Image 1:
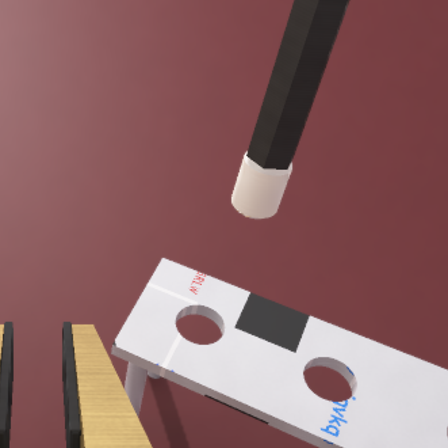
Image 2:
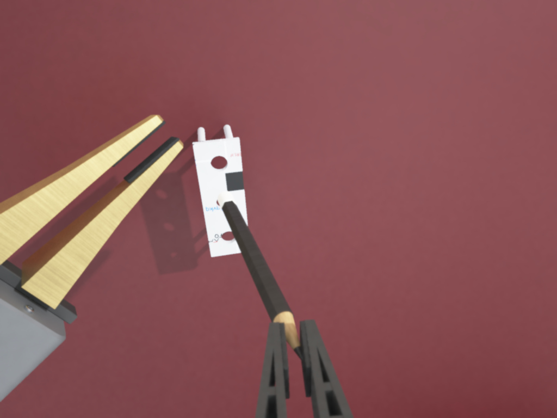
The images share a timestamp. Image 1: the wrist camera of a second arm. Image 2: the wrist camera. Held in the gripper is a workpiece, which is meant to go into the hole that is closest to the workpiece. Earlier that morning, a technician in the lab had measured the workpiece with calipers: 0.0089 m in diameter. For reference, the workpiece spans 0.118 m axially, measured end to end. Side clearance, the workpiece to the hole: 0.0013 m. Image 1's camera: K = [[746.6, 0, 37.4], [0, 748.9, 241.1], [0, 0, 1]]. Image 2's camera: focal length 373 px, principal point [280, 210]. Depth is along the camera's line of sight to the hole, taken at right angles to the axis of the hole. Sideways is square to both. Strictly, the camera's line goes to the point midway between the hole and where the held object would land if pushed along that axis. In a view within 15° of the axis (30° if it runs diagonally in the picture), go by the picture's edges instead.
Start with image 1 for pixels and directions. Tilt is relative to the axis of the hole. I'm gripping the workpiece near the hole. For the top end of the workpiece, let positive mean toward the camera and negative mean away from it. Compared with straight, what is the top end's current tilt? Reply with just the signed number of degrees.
-8

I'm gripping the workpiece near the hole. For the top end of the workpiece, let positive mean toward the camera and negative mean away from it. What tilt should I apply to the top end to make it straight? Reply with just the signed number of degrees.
8

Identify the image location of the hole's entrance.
[200, 324]

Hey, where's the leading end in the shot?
[252, 208]

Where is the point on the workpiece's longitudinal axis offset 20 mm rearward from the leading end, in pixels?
[282, 118]

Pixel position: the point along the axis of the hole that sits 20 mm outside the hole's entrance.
[215, 269]

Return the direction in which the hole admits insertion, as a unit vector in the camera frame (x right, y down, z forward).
[0.00, 0.67, 0.74]

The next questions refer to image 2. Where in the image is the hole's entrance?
[219, 163]

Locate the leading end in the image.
[224, 197]

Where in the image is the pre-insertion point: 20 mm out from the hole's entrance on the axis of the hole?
[221, 176]

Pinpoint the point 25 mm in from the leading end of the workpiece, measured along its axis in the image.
[234, 218]

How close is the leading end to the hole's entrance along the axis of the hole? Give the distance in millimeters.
40 mm

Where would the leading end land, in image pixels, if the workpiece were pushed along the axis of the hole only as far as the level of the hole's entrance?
[220, 168]

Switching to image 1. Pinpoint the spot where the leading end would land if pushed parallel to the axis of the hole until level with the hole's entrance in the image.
[215, 330]
